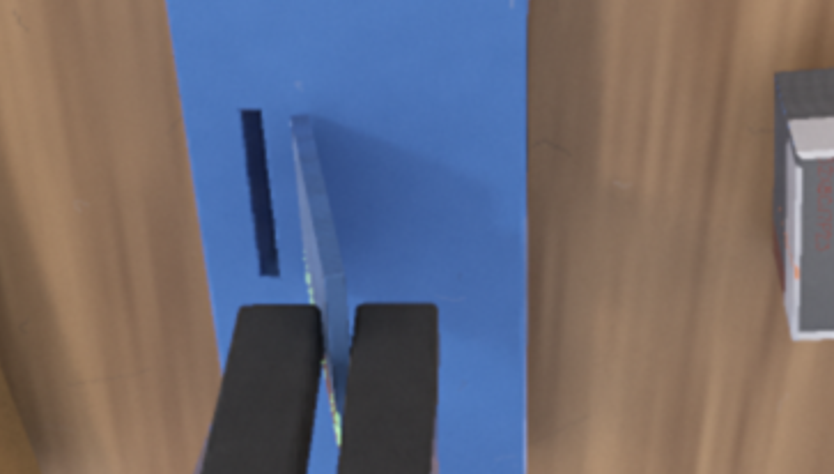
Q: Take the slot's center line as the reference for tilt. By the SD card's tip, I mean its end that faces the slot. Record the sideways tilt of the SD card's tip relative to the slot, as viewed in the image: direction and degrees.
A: Left, 13.9°
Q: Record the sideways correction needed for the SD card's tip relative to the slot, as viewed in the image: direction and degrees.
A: Right, 13.9°
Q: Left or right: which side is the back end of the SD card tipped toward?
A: Right
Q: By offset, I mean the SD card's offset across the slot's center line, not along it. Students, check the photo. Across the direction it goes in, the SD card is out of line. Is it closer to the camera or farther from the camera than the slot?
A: Closer
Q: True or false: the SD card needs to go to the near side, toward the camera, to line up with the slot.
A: False
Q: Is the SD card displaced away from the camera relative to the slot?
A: No
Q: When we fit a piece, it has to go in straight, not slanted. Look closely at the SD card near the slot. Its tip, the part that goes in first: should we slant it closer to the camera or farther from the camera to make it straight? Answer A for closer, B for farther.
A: A
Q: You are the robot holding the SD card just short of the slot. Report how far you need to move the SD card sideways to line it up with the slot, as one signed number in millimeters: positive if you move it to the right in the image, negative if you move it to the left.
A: -5.4 mm
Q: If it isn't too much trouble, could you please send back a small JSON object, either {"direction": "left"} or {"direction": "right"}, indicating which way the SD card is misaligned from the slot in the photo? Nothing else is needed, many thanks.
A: {"direction": "right"}
